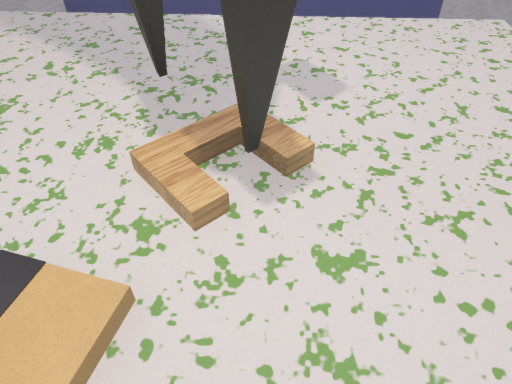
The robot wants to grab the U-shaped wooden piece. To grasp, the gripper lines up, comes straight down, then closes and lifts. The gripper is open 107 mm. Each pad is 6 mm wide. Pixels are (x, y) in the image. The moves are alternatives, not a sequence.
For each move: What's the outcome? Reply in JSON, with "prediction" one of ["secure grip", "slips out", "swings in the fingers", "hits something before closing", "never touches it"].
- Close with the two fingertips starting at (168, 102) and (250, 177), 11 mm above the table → {"prediction": "secure grip"}
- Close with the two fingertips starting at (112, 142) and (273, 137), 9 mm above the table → {"prediction": "hits something before closing"}
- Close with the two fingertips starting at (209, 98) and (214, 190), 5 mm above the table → {"prediction": "hits something before closing"}
